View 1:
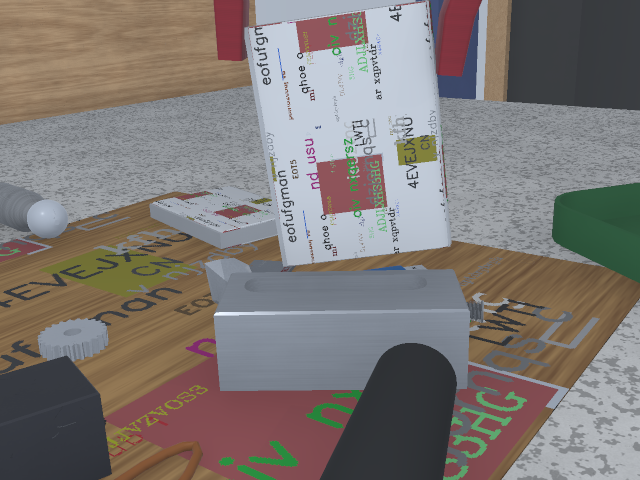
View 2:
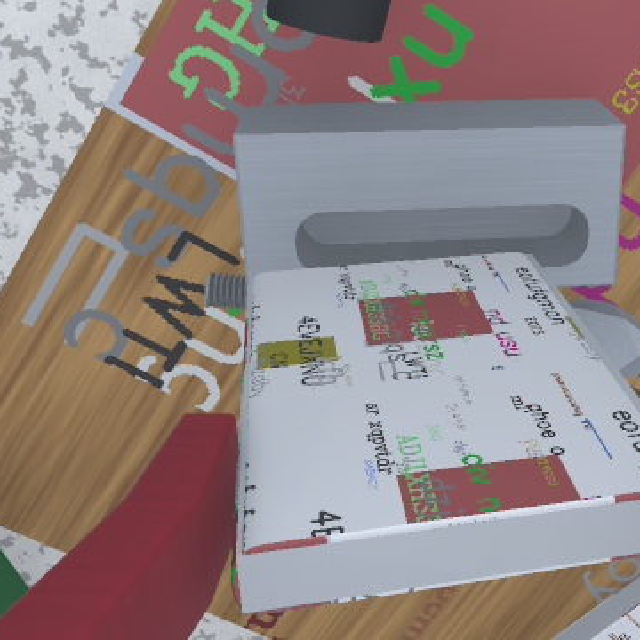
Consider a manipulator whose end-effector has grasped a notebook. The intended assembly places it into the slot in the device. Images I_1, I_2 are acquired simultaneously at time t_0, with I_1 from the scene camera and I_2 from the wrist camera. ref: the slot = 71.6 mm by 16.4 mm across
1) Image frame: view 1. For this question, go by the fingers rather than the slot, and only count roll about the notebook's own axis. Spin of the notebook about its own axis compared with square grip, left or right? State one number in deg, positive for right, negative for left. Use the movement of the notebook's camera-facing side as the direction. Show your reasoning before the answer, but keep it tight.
Across its leading end, its midline runs from [284, 262] to [451, 242]
Square in the fingers, that would run from [284, 262] to [451, 242]
So it's rolled about 0°
Answer: 0
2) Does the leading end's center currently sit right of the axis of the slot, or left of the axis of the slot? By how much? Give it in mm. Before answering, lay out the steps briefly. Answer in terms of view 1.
Leading end at [367, 252], slot at [335, 283]
Gap along the axis ≈ 10.3 mm
Pushed straight in, it lands at [367, 276]
Its miss has a component of 32.1 px right
Scale that way ≈ 2.52 px/mm
Offset = 32.1 / 2.52 = 12.7 mm
Answer: right, 12.7 mm
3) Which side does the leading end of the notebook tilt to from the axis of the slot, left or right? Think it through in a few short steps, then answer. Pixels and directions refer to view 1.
Leading end at [367, 252]
50 mm back along its center line: [351, 127]
If it were straight, that would be at [365, 126]
The difference has a component of 14.7 px left
At about 2.68 px/mm, that's 14.7 / 2.68 = 5.5 mm
Its rear end leans asin(5.5 / 50) = 6° that way, so its leading end points right
Answer: right
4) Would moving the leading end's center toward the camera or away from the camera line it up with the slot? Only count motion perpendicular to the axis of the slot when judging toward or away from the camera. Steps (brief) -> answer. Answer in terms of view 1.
View 1: leading end at [367, 252], slot at [335, 283]
View 2: leading end at [393, 283], slot at [444, 240]
Let g be the gap along the axis, d the offset away from view 1's camera, and s the offset to the right in view 1
s ≈ 12.7 mm
In view 1 it looks 11.9 mm out along the axis: 0.93 g + 0.37 d - 0.01 s = 11.9
In view 2 it looks 7.5 mm out along the axis: 0.37 g + 0.91 d - 0.17 s = 7.5
Solving: g = 10.4 mm, d = 6.4 mm
Answer: toward
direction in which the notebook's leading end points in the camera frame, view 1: [0.14, 0.94, 0.32]
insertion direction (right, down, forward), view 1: [0.03, 0.94, 0.33]
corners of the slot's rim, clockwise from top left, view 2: [293, 213], [590, 203], [586, 265], [298, 276]
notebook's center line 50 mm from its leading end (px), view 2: [430, 395]
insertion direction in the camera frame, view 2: [-0.10, -0.34, 0.94]
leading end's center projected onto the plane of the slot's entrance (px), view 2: [392, 266]
